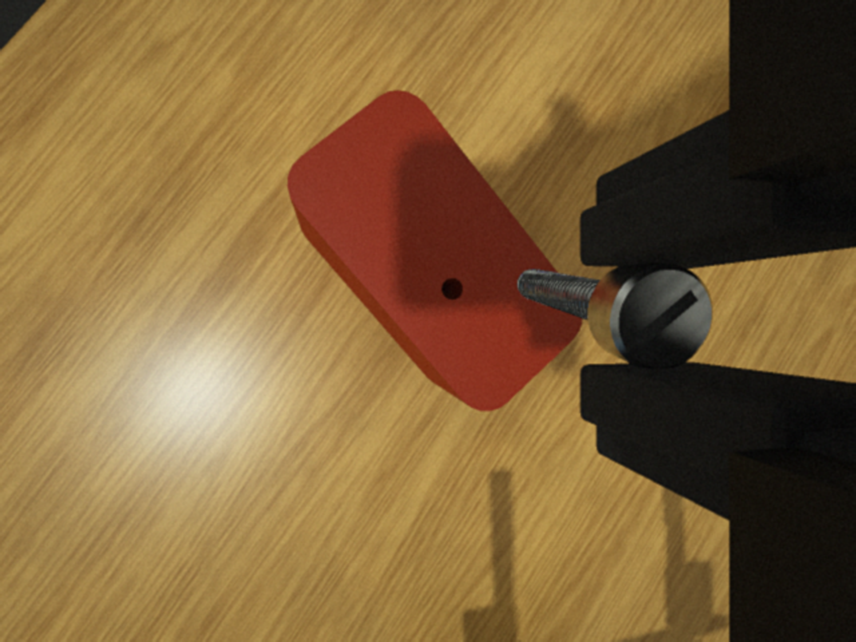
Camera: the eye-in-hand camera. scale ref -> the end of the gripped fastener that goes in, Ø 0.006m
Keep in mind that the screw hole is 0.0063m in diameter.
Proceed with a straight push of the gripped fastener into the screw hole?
No. Tilt the gripped fastener's tail end 7 deg up in the image and 8 deg away from the camera, pivoting on its tip. Shift the gripped fastener 2.1 mm up in the image and 4.4 mm towards the camera. Then push it straight in.
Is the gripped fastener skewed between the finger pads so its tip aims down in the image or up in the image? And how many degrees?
9 deg up
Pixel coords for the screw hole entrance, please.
(452, 288)
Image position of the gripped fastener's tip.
(531, 283)
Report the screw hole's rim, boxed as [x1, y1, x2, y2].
[441, 277, 462, 299]
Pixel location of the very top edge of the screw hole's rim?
(450, 278)
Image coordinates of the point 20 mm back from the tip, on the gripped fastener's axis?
(573, 294)
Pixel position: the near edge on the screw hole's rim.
(441, 290)
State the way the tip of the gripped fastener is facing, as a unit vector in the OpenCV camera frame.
[-0.10, -0.15, 0.98]
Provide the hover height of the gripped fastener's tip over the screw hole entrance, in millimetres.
42.5
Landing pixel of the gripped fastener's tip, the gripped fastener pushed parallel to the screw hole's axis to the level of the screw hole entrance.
(468, 293)
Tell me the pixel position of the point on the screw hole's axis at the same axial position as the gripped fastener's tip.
(508, 276)
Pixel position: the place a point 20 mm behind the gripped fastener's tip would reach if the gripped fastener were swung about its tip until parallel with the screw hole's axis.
(586, 275)
